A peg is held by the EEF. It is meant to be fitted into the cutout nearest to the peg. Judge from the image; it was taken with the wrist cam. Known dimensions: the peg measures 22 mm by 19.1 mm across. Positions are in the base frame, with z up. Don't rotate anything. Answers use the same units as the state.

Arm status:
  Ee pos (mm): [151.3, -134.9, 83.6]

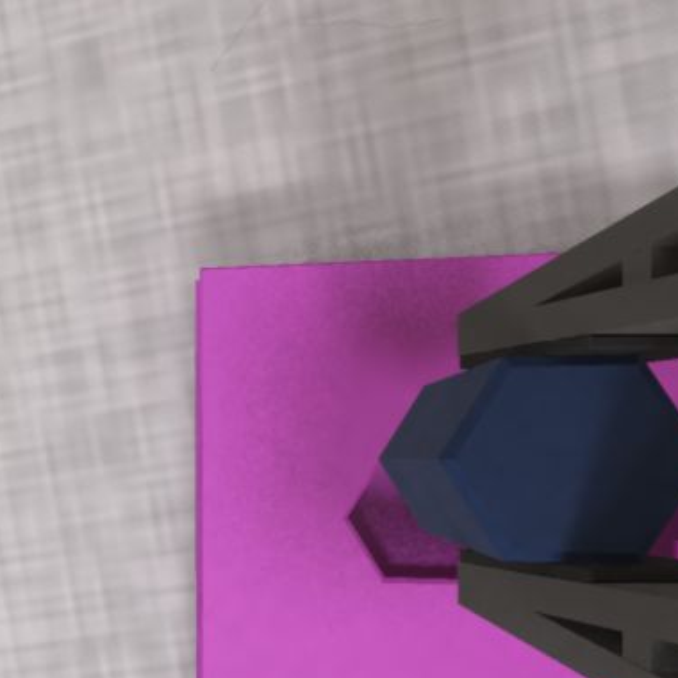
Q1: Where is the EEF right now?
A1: [151.3, -134.9, 83.6]
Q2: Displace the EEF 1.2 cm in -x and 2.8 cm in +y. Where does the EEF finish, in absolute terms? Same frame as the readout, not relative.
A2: [139.3, -106.9, 83.6]
